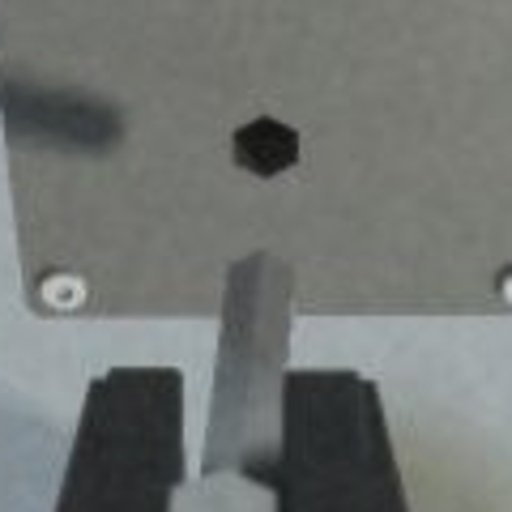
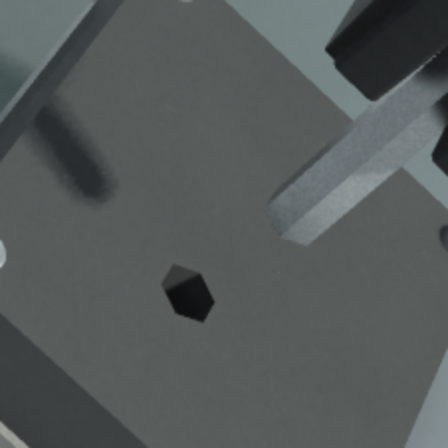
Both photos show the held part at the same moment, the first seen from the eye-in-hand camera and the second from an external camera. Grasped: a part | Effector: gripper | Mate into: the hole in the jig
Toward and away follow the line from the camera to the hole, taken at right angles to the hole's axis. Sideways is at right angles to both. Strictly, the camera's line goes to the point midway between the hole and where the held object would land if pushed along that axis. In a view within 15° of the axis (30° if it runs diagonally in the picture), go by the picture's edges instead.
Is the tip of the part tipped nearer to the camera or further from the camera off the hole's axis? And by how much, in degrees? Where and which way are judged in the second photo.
1 degree further
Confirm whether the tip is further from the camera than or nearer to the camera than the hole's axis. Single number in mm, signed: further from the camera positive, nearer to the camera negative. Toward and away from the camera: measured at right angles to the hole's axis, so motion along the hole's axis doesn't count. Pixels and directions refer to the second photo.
-2.5
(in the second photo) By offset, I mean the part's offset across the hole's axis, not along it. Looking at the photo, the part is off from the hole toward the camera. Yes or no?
Yes
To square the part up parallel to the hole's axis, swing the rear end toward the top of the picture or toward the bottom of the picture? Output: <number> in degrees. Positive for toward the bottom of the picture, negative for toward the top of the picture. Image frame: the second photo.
+4
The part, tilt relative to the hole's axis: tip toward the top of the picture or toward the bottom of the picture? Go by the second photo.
down
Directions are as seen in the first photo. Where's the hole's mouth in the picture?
[265, 147]
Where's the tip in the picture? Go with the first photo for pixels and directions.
[261, 279]
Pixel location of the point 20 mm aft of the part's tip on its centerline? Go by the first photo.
[250, 396]
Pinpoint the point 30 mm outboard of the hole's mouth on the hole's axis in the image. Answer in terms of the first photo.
[269, 290]
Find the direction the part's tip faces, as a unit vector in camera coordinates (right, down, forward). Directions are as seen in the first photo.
[0.09, -0.57, 0.82]
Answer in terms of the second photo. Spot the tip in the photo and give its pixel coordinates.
[288, 220]
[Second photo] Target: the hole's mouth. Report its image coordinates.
[188, 293]
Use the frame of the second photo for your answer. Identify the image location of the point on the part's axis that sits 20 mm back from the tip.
[382, 138]
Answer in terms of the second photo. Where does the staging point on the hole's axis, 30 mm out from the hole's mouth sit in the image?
[325, 194]
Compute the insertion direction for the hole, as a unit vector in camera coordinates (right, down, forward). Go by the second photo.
[-0.51, 0.47, 0.72]
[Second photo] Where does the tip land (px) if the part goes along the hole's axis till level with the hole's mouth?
[177, 299]
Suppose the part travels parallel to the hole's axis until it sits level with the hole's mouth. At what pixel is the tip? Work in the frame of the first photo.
[259, 163]
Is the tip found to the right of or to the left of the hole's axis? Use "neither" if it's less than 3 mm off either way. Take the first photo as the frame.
neither
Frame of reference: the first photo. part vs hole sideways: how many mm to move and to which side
0.8 mm, right
